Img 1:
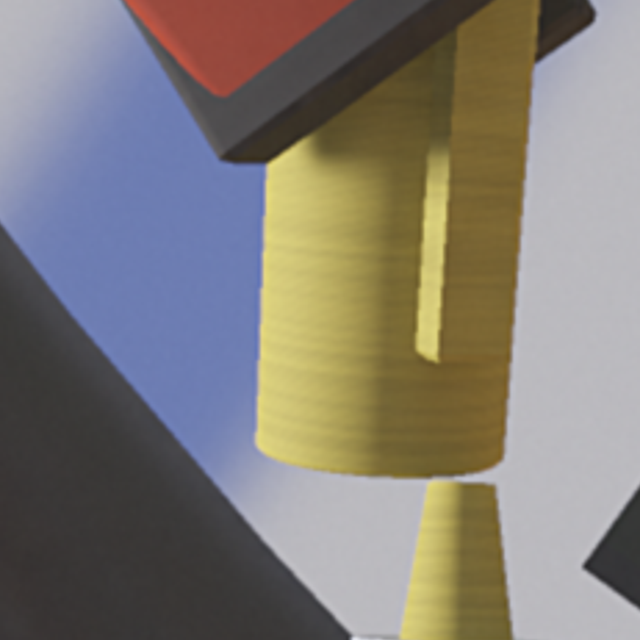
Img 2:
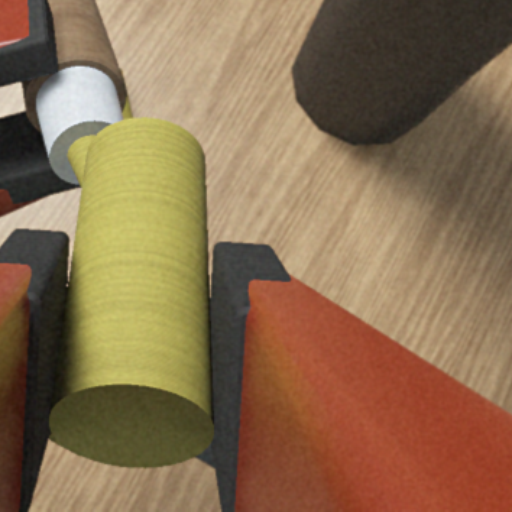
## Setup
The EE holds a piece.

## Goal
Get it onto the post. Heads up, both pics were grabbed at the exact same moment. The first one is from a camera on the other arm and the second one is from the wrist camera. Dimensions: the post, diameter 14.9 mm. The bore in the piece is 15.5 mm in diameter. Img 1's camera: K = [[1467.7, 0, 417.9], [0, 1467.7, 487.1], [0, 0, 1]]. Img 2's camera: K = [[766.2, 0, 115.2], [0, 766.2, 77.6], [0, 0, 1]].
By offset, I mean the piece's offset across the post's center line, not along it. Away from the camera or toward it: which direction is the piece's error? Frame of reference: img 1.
Away from the camera.

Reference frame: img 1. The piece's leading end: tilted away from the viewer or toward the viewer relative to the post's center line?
away

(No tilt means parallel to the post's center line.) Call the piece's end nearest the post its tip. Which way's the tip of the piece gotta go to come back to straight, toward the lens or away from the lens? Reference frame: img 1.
Toward

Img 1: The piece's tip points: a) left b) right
a

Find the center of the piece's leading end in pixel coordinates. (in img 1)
(380, 452)

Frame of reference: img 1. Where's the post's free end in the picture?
(462, 483)

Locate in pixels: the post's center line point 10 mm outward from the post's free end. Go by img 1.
(467, 331)

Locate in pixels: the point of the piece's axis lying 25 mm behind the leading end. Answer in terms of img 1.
(401, 88)

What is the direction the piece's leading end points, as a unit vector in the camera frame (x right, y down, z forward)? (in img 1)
[-0.06, 0.97, 0.22]

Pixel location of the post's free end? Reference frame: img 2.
(100, 194)

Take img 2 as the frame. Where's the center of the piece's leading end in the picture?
(145, 161)

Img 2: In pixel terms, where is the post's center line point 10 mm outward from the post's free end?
(111, 240)

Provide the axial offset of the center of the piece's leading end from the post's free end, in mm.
2.4 mm

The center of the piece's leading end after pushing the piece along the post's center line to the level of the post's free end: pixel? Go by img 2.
(142, 151)

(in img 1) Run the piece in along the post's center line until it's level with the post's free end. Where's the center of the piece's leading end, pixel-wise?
(379, 486)

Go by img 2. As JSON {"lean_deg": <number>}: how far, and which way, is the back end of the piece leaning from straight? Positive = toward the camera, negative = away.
{"lean_deg": -2}
